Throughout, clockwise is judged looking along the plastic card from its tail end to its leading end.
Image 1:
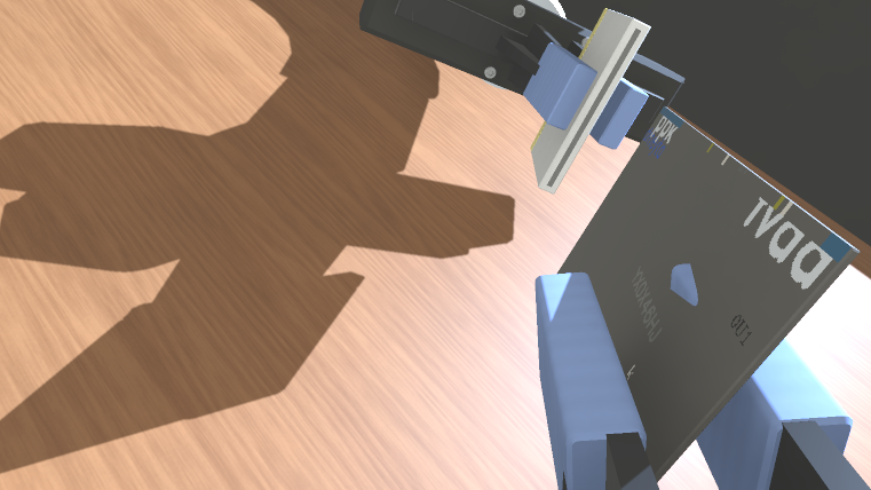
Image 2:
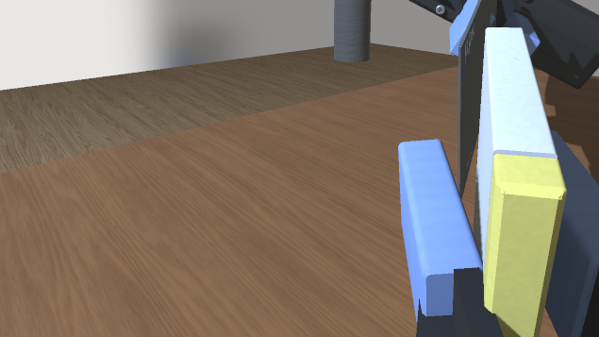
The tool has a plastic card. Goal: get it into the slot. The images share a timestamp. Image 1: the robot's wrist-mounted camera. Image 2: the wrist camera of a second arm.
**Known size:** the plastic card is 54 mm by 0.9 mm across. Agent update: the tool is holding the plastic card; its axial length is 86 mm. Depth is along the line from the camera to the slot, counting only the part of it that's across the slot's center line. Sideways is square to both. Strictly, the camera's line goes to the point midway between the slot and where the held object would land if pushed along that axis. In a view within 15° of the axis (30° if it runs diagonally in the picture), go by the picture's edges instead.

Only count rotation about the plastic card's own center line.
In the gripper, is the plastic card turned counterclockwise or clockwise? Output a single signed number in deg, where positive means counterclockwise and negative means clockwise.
-32
